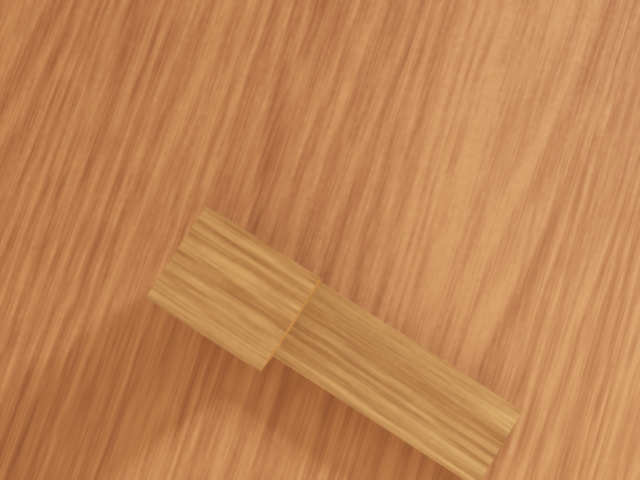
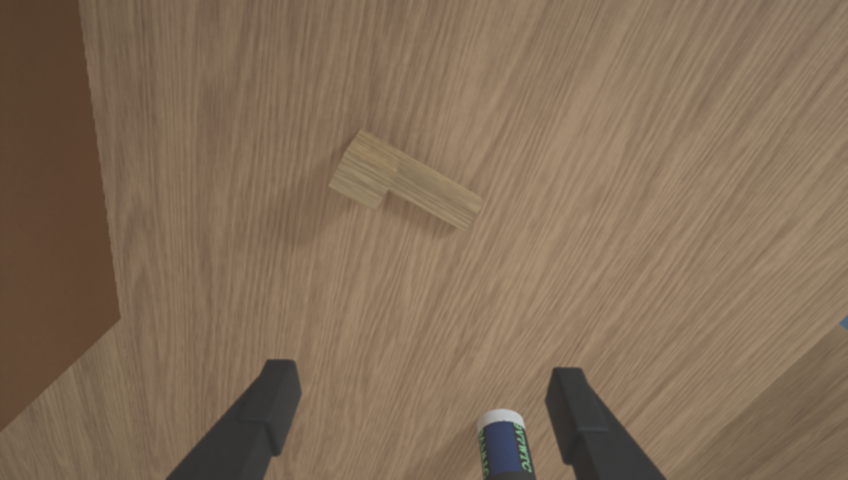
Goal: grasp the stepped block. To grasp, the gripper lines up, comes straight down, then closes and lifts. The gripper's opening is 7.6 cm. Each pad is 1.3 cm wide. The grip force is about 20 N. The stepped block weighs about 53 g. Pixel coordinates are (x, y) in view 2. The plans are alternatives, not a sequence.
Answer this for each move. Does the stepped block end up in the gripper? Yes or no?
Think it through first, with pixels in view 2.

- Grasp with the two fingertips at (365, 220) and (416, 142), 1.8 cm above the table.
Way in: clear.
The fingers overlap it by 4.2 cm from their tips.
Width at the pads: 2.8 cm
Once gripped, the pads press on it head-on.
Weight: about 53 g
Center of mass: (392, 176), 0.2 cm horizontally from the middle of where it's gripped
The pads can hold that.
Answer: Yes

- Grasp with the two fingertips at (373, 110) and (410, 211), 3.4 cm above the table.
Way in: clear.
The fingers overlap it by 2.5 cm from their tips.
They meet a corner or a slope.
That's too steep for friction to hold.
Answer: No

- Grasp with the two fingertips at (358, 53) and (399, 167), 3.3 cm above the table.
Way in: a finger hits the stepped block at (387, 184).
Answer: No

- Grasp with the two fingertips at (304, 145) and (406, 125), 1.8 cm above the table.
Way in: clear.
The fingers overlap it by 4.1 cm from their tips.
They meet a corner or a slope.
That's too steep for friction to hold.
Answer: No

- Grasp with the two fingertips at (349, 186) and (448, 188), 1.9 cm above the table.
Way in: clear.
The fingers overlap it by 4.1 cm from their tips.
They meet a corner or a slope.
That's too steep for friction to hold.
Answer: No

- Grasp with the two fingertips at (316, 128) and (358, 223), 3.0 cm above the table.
Way in: clear.
The fingers overlap it by 2.9 cm from their tips.
They meet a corner or a slope.
That's too steep for friction to hold.
Answer: No
